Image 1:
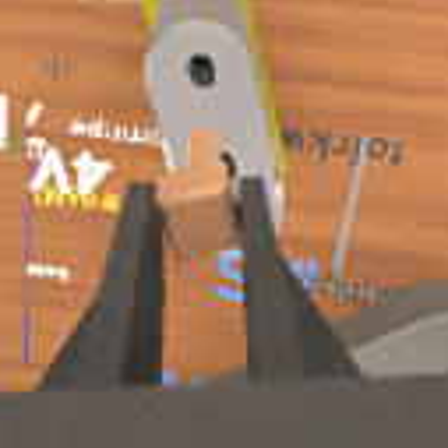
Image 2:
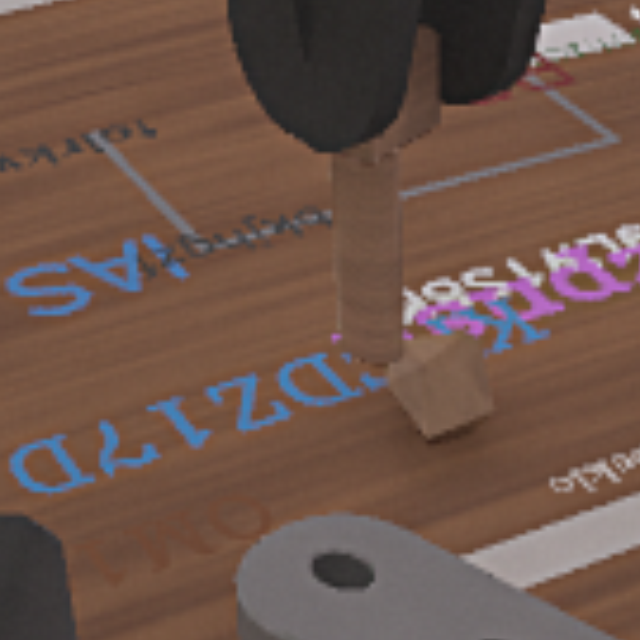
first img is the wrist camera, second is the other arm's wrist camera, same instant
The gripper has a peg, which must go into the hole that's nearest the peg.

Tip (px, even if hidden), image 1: (204, 144)
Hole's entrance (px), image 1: (201, 72)
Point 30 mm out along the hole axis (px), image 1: (199, 128)
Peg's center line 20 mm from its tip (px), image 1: (201, 190)
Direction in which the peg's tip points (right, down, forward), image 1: [0.04, -0.42, 0.91]
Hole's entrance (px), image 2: (342, 569)
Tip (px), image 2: (372, 351)
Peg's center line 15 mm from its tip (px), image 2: (366, 208)
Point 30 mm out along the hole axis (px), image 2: (343, 322)
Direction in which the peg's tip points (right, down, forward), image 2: [-0.01, 0.78, 0.63]
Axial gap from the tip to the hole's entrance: 28.3 mm
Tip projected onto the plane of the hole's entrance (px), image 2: (369, 584)
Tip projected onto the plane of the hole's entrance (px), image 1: (205, 89)
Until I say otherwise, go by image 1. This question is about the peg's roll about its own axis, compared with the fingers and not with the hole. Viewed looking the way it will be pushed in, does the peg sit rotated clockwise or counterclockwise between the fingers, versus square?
counterclockwise
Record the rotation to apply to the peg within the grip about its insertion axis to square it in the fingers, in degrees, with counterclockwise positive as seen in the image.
-11°
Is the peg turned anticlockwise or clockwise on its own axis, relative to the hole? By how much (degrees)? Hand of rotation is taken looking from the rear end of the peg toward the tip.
1° anticlockwise
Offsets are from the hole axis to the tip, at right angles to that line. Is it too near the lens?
No
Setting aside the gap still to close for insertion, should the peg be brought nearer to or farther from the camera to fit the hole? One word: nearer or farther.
nearer
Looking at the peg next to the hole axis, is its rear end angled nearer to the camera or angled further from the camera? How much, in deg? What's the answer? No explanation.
3° nearer
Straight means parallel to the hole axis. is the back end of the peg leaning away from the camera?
no
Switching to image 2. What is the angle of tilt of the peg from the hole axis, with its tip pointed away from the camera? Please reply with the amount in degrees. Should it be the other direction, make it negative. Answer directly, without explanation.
-2
